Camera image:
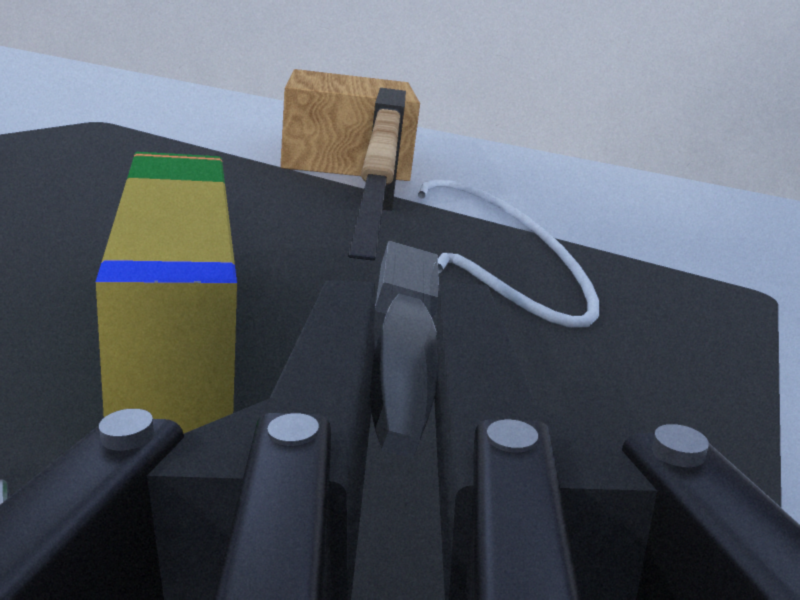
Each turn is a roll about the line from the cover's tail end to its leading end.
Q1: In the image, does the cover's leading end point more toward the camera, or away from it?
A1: away
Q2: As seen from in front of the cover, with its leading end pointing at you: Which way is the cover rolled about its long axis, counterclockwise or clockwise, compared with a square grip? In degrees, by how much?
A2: 15° counterclockwise
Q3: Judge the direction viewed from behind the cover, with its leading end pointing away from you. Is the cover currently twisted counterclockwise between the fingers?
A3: no
